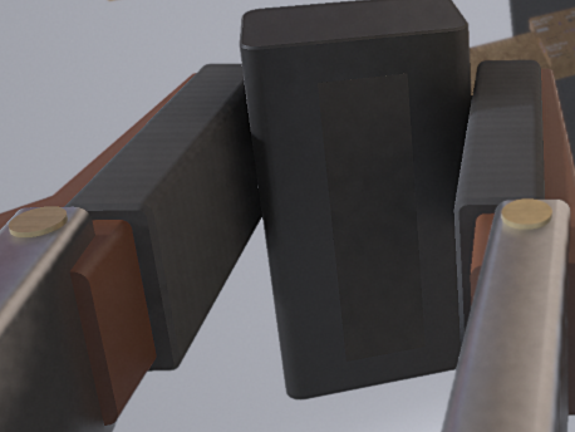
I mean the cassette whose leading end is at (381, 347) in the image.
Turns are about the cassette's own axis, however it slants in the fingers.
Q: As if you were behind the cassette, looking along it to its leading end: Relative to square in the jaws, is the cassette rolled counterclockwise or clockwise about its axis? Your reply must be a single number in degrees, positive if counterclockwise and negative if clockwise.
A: 15.5
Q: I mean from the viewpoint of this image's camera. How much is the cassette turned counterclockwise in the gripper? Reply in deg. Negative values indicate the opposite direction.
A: 15.5
